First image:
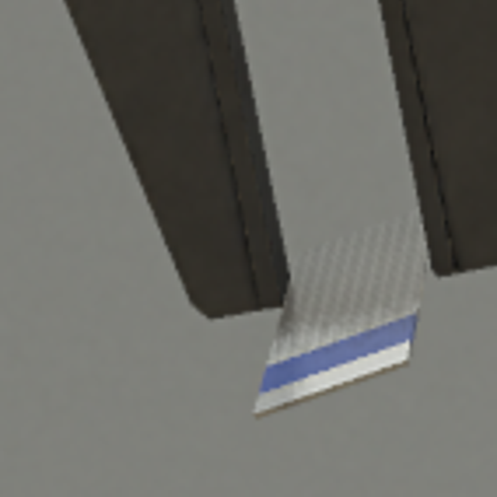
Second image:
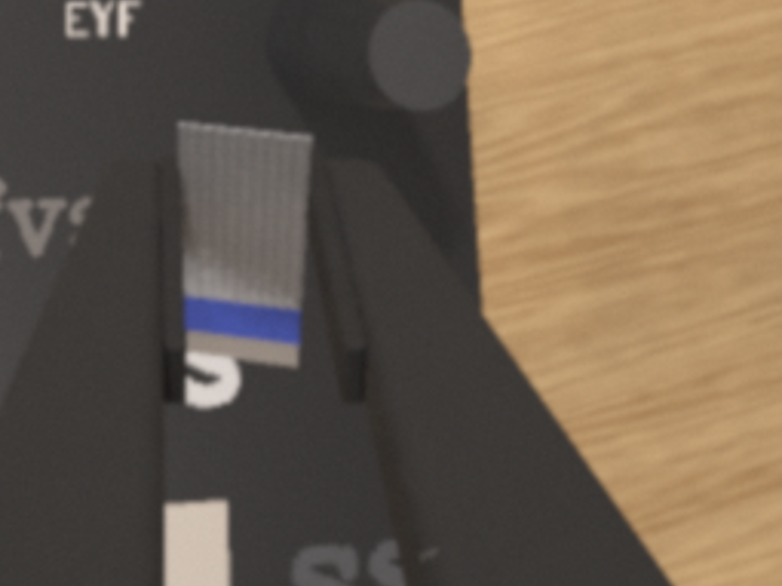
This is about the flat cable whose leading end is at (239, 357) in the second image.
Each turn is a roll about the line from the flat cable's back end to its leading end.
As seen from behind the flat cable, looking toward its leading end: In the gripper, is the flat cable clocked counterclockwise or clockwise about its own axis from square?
clockwise
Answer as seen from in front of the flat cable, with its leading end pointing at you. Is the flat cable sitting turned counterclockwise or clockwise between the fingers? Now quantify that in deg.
counterclockwise, 9°
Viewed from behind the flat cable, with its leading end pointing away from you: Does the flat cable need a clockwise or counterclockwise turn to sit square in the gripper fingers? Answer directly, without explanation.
counterclockwise
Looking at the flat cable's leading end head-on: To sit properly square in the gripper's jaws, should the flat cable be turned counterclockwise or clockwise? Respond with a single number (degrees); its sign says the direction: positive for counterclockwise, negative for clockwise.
-9
